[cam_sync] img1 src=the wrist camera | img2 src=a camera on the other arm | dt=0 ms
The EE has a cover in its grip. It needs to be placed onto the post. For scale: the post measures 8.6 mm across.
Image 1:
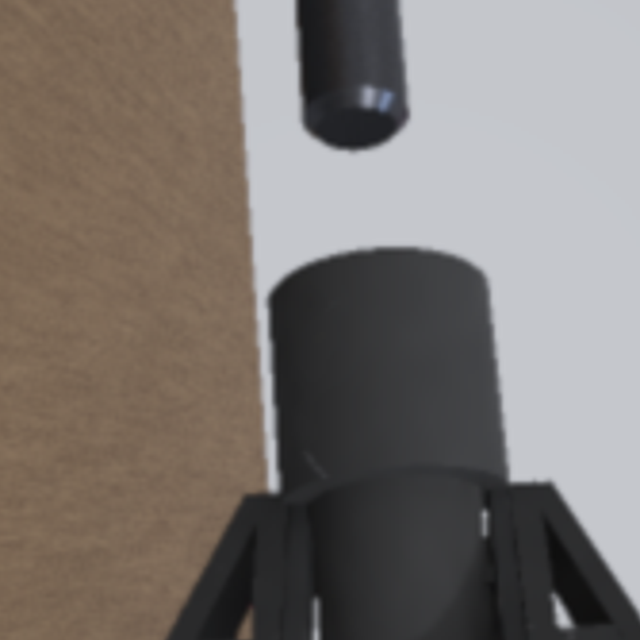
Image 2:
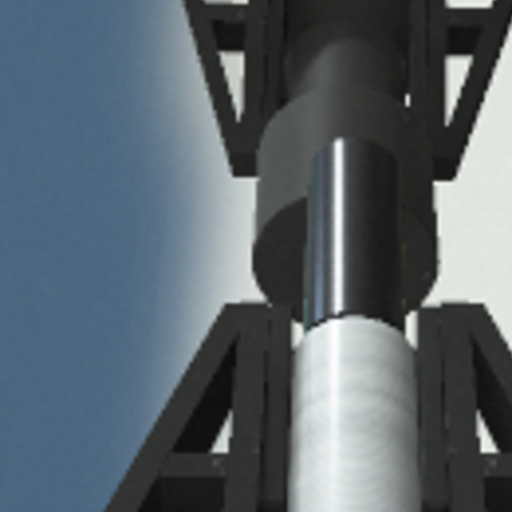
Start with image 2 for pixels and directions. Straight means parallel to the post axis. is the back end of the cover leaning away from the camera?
yes
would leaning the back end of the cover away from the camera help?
no
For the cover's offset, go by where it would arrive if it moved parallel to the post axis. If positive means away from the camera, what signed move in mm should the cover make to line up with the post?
-17.8 mm
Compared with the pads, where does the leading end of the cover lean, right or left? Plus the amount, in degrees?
Right, 2 degrees
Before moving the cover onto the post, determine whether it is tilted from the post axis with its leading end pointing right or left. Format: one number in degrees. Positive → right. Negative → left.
+1
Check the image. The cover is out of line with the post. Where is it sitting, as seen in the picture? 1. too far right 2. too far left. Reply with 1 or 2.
2
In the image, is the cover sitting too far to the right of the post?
No
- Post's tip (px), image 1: [356, 129]
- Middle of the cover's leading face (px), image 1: [378, 293]
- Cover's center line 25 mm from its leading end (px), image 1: [401, 570]
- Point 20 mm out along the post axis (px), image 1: [373, 362]
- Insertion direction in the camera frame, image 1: [-0.07, -0.93, 0.36]
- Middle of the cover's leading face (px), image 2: [345, 265]
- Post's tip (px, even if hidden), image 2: [354, 167]
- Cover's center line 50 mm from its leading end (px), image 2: [344, 15]
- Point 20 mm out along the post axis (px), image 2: [354, 46]
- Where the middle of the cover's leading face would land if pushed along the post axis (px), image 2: [345, 303]
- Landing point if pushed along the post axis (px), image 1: [373, 236]
